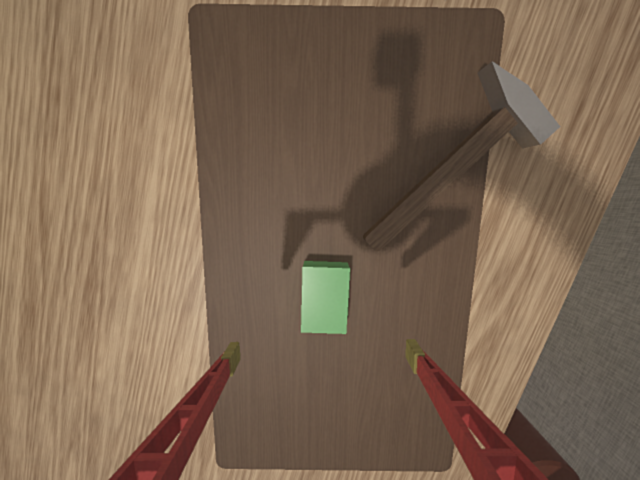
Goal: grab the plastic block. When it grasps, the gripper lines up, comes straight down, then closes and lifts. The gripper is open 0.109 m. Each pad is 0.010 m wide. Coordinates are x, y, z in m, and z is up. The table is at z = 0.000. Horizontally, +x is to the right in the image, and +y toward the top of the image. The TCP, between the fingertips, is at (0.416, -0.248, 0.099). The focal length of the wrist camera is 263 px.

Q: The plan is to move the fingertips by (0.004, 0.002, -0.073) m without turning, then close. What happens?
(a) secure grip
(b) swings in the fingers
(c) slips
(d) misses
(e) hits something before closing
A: d

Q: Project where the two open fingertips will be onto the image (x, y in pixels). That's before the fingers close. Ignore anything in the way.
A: (268, 302) and (384, 300)
